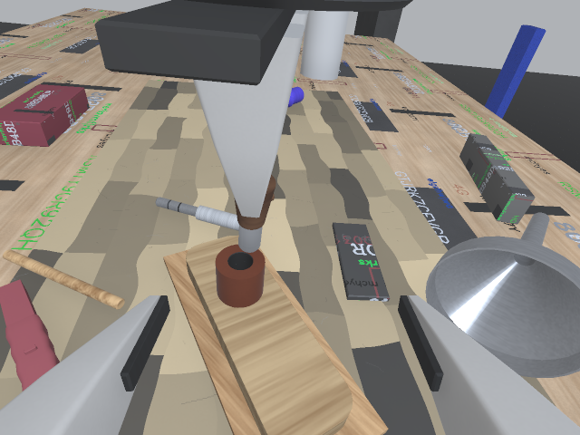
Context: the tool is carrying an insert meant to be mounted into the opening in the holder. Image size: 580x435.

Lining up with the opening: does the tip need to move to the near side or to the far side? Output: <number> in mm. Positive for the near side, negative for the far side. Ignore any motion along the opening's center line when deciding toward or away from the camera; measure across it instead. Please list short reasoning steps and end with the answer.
Tip at [249, 245], opening at [240, 260]
Gap along the axis ≈ 0.7 mm
Pushed straight in, it lands at [249, 246]
Its miss has a component of 14.5 px to the far side
Scale that way ≈ 1.55 px/mm
Offset = 14.5 / 1.55 = 9.4 mm
=> 9.4
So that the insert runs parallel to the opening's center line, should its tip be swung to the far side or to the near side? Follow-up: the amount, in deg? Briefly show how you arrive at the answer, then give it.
Tip at [249, 245]
10 mm back along its center line: [250, 230]
If it were straight, that would be at [249, 228]
The difference has a component of 1.7 px to the near side
At about 1.46 px/mm, that's 1.7 / 1.46 = 1.2 mm
Its upper end leans asin(1.2 / 10) = 7° that way, so its tip points to the far side
=> 7° to the near side
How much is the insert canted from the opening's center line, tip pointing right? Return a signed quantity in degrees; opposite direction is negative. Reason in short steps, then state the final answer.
Tip at [249, 245]
10 mm back along its center line: [250, 230]
If it were straight, that would be at [249, 228]
The difference has a component of 0.6 px right
At about 2.27 px/mm, that's 0.6 / 2.27 = 0.3 mm
Its upper end leans asin(0.3 / 10) = 2° that way, so its tip points left
=> -2
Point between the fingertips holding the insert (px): [255, 198]
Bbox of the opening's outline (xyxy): [228, 252, 252, 269]
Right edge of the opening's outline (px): [252, 260]
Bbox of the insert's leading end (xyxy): [239, 238, 258, 252]
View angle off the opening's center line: 45°
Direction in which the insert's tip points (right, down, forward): [-0.13, 0.71, 0.69]
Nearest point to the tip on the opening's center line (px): [240, 259]
